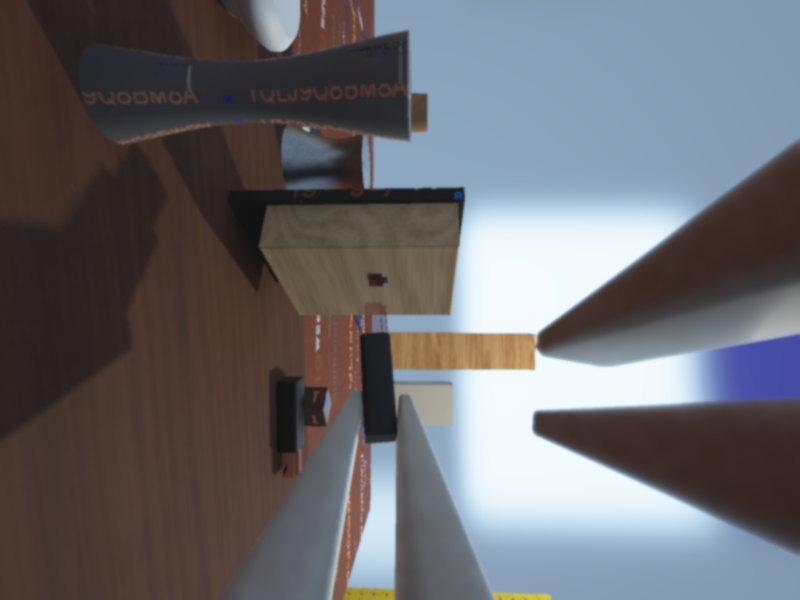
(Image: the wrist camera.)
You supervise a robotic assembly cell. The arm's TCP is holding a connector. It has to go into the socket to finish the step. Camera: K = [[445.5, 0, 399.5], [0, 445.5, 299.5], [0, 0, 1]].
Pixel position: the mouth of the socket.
(375, 280)
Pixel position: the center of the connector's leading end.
(372, 308)
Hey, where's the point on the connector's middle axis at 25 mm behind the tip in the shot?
(376, 362)
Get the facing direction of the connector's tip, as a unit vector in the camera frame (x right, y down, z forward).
[-0.08, -0.88, 0.46]
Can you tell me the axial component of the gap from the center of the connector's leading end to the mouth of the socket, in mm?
15.4
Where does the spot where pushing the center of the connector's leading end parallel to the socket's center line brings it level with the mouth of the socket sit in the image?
(374, 277)
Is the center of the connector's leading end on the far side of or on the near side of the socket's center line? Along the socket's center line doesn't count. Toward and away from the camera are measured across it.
near side
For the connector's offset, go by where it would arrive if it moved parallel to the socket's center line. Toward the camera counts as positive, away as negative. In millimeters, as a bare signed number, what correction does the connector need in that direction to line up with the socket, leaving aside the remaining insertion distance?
-2.4
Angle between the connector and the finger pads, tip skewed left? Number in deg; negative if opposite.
9
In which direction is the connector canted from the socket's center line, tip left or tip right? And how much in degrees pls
6 degrees left
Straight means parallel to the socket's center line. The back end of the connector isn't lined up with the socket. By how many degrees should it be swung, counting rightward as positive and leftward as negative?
-6°
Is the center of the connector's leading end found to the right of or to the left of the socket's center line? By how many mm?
0.4 mm left
